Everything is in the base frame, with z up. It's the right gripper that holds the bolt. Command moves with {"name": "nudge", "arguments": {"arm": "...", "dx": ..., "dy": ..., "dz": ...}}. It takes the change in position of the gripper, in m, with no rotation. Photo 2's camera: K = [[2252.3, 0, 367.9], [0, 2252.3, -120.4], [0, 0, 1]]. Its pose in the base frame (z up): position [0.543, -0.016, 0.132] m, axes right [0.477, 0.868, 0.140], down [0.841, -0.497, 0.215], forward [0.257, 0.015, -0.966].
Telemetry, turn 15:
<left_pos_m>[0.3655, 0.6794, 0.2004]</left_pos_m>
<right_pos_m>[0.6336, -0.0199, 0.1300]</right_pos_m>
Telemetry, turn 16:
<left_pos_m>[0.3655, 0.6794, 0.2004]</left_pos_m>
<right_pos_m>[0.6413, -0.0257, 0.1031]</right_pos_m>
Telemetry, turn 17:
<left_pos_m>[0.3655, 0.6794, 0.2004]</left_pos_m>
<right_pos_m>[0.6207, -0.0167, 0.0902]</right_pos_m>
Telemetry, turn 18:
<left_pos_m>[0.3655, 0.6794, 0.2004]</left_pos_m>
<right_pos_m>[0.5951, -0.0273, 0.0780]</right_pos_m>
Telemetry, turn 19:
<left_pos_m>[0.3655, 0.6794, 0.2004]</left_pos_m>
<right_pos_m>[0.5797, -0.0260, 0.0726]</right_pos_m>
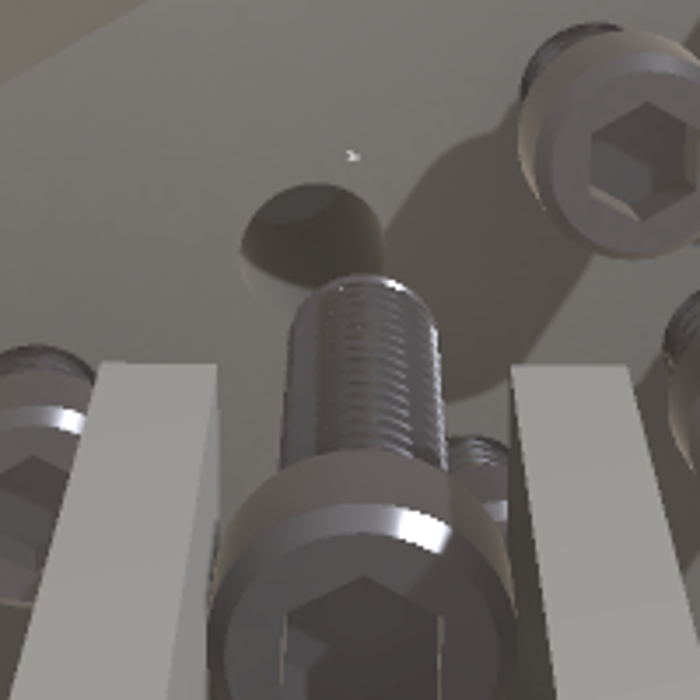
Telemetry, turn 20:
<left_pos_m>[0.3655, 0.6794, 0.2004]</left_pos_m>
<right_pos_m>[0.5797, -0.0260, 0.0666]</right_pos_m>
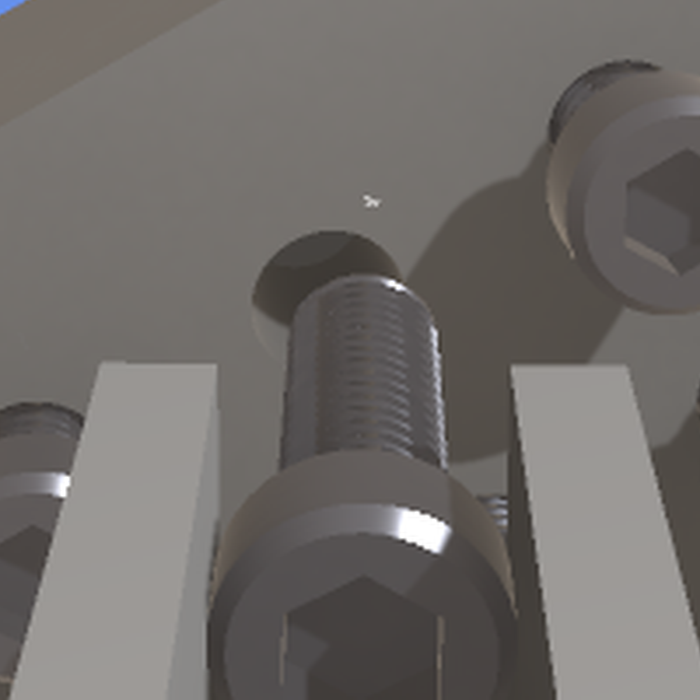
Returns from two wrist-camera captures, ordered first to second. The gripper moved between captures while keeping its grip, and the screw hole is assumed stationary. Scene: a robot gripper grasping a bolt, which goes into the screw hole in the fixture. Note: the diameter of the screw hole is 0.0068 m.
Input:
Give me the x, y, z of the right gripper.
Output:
[0.5797, -0.0260, 0.0666]
